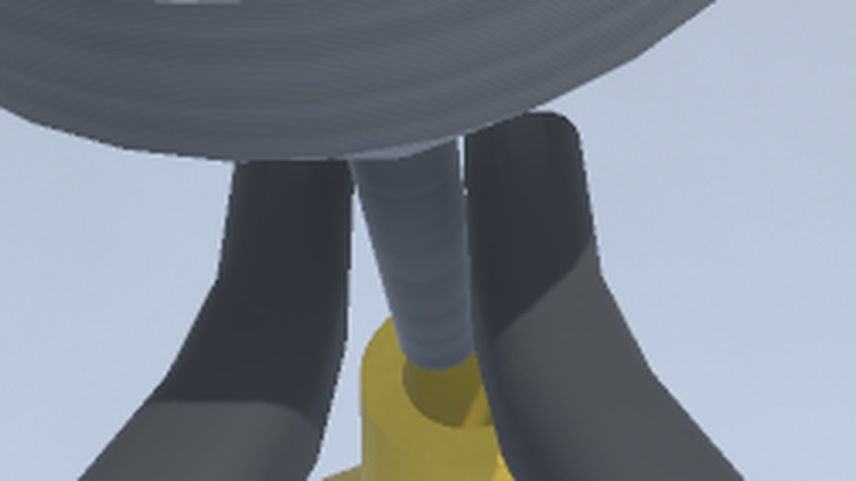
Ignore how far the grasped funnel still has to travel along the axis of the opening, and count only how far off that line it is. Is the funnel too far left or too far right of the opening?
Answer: left

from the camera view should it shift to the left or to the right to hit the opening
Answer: to the right

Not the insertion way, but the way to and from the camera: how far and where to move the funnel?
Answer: 0.7 mm closer to the camera

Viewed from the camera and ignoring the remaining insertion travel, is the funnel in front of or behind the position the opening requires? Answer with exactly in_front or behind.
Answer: behind

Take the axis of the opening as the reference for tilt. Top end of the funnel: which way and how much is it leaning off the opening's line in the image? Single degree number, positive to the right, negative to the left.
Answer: -6°

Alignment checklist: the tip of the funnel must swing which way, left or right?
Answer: left

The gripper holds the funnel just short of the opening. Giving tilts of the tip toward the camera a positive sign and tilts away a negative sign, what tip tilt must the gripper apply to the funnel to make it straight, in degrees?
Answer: +7°
